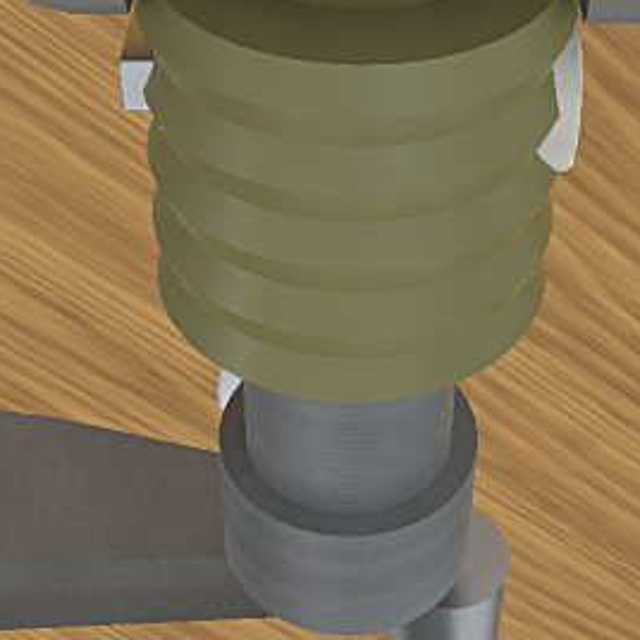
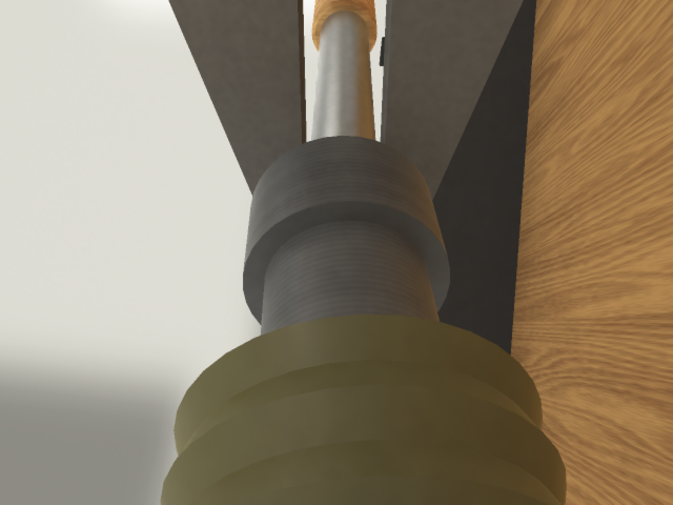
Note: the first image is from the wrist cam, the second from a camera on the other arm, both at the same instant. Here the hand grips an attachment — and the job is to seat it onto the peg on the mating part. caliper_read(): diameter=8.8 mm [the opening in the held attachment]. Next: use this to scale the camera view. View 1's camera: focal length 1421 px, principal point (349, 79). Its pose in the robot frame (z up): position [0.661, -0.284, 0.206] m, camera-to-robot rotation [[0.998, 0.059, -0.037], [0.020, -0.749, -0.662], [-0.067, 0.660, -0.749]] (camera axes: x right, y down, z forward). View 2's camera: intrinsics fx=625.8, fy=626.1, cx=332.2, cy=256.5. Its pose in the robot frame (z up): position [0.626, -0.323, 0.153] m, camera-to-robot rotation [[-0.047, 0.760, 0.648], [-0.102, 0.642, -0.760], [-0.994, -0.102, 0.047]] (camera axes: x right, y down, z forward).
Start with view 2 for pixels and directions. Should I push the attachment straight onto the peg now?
Not yet. Tilt the attachment's back end 3 degrees to the left, pivoting on its leading end. Move the attachment 6.9 mm away from the viewer. Then guide it straight on.
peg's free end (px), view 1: (448, 554)
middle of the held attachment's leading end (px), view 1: (346, 531)
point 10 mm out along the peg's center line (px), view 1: (459, 458)
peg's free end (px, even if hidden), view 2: (342, 255)
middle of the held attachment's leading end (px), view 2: (341, 214)
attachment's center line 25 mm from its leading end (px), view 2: (360, 463)
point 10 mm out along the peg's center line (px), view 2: (341, 329)
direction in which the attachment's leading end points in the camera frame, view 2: [-0.03, -0.64, 0.77]
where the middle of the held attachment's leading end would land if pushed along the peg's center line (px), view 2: (341, 198)
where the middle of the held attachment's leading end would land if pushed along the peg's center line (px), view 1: (345, 553)
